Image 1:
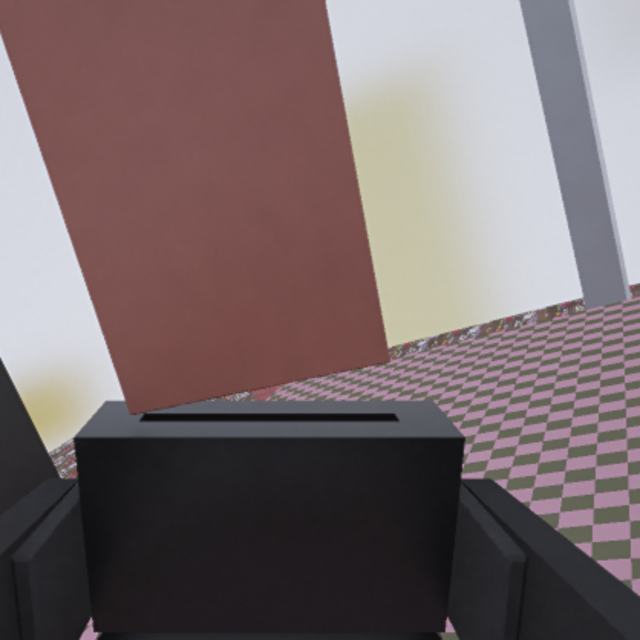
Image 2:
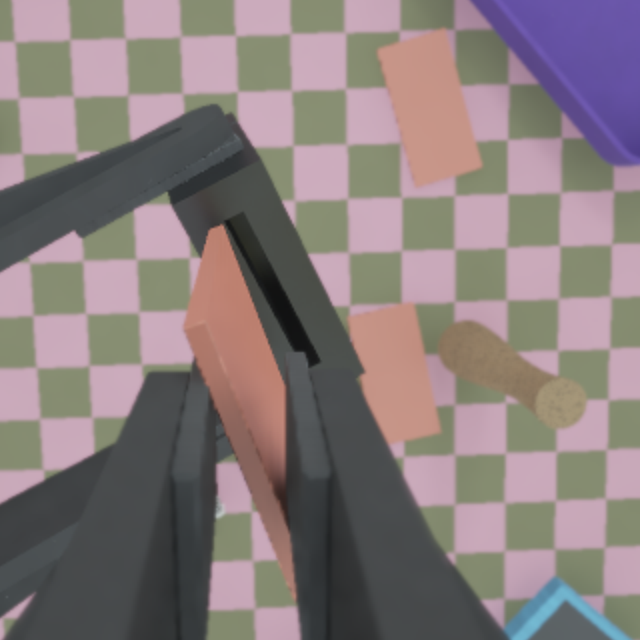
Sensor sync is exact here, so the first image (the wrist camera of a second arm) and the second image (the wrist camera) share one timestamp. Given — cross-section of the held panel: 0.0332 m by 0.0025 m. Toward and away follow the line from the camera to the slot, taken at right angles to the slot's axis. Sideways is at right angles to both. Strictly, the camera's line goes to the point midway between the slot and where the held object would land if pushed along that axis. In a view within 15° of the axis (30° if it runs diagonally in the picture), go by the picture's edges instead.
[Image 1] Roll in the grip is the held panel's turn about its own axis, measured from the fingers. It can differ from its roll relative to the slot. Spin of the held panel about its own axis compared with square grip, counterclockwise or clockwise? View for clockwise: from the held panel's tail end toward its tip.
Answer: counterclockwise

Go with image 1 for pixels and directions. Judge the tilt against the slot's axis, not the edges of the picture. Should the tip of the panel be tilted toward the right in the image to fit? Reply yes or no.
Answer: no

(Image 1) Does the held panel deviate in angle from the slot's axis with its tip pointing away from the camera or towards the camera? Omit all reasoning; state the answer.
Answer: away

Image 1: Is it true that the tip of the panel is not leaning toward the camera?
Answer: Yes

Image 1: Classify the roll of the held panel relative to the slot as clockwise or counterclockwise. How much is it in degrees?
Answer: 6.3 deg clockwise

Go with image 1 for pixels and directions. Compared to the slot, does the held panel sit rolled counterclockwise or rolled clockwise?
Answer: clockwise

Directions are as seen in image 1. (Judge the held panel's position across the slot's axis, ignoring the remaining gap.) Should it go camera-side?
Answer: No.

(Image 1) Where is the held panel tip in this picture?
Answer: (257, 387)

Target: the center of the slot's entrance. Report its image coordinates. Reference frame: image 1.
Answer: (269, 417)

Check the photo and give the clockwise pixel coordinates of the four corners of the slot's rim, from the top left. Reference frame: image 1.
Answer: (143, 413), (394, 413), (399, 421), (138, 421)

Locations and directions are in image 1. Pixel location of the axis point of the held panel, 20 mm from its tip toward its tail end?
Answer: (213, 221)

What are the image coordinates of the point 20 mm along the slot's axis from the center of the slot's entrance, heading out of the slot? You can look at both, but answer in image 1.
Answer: (269, 263)

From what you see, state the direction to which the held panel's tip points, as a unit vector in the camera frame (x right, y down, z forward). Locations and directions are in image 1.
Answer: [0.24, 0.90, 0.37]

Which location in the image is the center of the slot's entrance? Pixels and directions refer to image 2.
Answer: (275, 295)

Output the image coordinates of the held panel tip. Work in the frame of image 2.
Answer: (249, 314)

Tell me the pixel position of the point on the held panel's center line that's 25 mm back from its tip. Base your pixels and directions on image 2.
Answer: (250, 354)

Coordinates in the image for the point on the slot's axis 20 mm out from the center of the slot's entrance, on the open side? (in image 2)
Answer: (296, 343)

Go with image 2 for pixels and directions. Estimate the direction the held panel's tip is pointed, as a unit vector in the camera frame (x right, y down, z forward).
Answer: [-0.02, -0.27, 0.96]

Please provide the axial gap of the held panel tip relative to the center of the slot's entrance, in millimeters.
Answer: 5

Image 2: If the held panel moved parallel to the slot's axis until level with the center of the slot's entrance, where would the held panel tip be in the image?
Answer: (245, 301)

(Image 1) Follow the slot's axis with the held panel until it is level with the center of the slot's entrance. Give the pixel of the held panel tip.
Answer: (257, 429)
